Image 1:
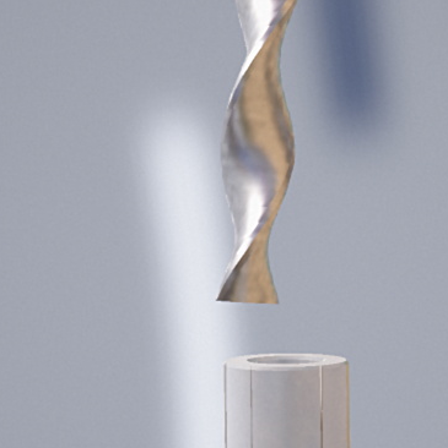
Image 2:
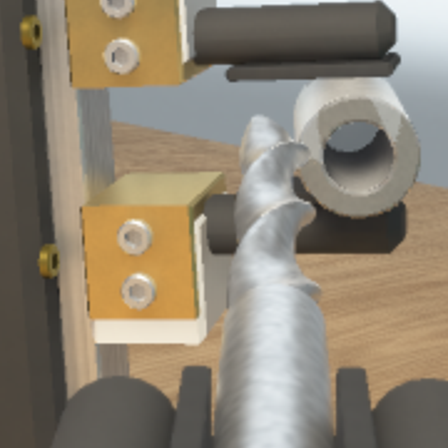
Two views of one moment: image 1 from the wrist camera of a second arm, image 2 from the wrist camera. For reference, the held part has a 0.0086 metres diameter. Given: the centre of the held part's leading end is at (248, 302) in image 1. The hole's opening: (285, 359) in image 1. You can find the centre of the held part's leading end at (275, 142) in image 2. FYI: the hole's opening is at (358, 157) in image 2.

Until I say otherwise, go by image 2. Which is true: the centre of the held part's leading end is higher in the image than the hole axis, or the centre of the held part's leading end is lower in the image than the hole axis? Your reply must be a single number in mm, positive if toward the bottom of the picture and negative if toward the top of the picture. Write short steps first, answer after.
Leading end at (275, 142), hole at (358, 157)
Gap along the axis ≈ 7.8 mm
Pushed straight in, it lands at (275, 130)
Its miss has a component of 27.1 px toward the top of the picture
Scale that way ≈ 7.48 px/mm
Offset = 27.1 / 7.48 = 3.6 mm
Final answer: -3.6
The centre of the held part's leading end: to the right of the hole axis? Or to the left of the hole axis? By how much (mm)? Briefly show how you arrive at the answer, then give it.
Leading end at (275, 142), hole at (358, 157)
Gap along the axis ≈ 7.8 mm
Pushed straight in, it lands at (275, 130)
Its miss has a component of 83.4 px left
Scale that way ≈ 7.6 px/mm
Offset = 83.4 / 7.6 = 11.0 mm
Final answer: Left, 11.0 mm
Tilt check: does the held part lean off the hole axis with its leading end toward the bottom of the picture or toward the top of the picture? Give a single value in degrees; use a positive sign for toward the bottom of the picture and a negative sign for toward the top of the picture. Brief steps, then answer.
Leading end at (275, 142)
50 mm back along its center line: (274, 298)
If it were straight, that would be at (274, 257)
The difference has a component of 41.7 px toward the bottom of the picture
At about 11.06 px/mm, that's 41.7 / 11.06 = 3.8 mm
Its rear end leans asin(3.8 / 50) = 4° that way, so its leading end points toward the top of the picture
Final answer: -4
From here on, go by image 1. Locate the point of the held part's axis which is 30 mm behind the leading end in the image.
(264, 39)
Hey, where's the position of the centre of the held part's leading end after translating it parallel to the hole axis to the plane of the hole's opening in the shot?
(248, 370)
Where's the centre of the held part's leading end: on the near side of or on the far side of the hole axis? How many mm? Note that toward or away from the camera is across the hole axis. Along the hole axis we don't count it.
Near side, 10.6 mm
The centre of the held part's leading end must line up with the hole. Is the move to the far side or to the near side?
Far side
